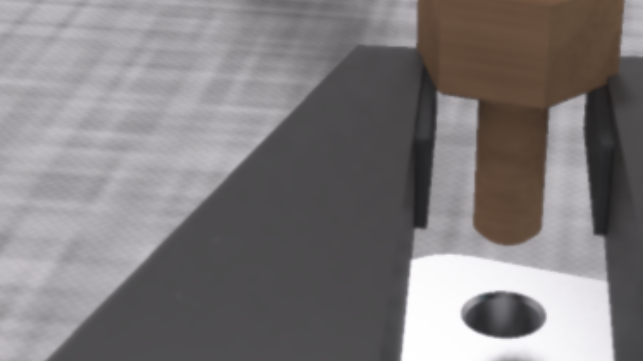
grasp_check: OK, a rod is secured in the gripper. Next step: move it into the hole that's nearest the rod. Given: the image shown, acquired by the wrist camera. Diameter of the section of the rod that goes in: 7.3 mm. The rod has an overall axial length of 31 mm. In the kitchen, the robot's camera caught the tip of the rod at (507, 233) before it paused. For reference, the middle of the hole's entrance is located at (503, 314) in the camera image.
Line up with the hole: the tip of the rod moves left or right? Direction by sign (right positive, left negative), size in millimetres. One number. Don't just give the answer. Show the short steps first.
Tip at (507, 233), hole at (503, 314)
Gap along the axis ≈ 10.2 mm
Pushed straight in, it lands at (502, 314)
Its miss has a component of 0.6 px left
Scale that way ≈ 9.24 px/mm
Offset = 0.6 / 9.24 = 0.1 mm
Answer: 0.1
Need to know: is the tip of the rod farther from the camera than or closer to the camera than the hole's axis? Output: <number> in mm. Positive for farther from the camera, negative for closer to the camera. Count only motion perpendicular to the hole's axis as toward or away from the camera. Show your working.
Tip at (507, 233), hole at (503, 314)
Gap along the axis ≈ 10.2 mm
Pushed straight in, it lands at (502, 314)
Its miss has a component of 0.1 px farther from the camera
Scale that way ≈ 5.13 px/mm
Offset = 0.1 / 5.13 = 0.0 mm
Answer: 0.0
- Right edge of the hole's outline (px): (541, 316)
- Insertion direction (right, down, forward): [-0.05, 0.90, 0.44]
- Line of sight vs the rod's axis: 60°
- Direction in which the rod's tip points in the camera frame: [-0.04, 0.90, 0.44]
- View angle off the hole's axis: 57°
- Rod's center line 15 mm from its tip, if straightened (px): (513, 105)
